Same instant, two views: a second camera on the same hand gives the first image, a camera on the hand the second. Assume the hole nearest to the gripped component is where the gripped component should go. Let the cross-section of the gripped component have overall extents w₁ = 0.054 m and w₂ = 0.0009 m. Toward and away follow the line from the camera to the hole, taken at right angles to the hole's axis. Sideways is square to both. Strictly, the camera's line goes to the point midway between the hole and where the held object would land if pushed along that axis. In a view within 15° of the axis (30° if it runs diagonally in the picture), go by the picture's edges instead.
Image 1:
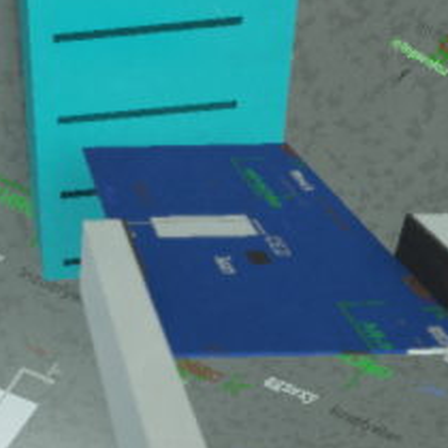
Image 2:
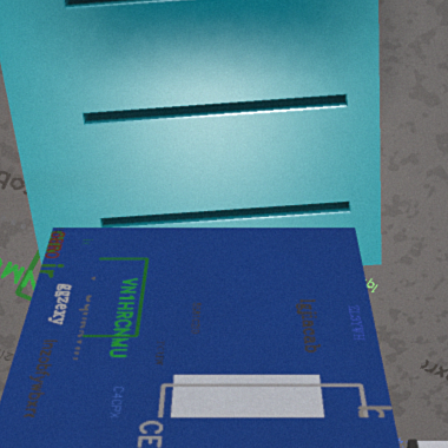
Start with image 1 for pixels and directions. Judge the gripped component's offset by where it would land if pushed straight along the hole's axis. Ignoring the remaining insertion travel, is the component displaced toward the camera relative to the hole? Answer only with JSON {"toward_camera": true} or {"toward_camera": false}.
{"toward_camera": true}
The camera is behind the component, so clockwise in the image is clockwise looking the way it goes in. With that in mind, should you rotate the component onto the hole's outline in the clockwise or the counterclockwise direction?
Rotate it in the counterclockwise direction.
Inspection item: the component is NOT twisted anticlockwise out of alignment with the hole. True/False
True
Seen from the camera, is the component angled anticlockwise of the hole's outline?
No
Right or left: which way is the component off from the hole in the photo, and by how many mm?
Right, 4 mm
